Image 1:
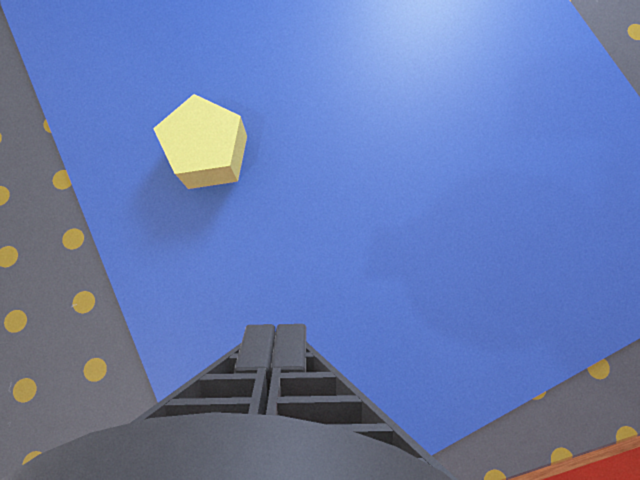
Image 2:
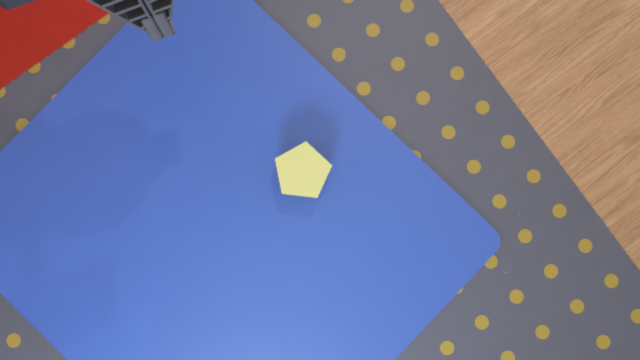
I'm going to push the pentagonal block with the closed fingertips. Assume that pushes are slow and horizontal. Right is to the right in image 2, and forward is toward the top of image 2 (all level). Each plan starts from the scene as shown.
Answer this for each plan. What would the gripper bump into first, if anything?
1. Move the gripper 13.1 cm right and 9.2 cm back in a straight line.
Nothing
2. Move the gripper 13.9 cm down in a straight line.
The table
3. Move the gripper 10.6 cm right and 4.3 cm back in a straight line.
Nothing
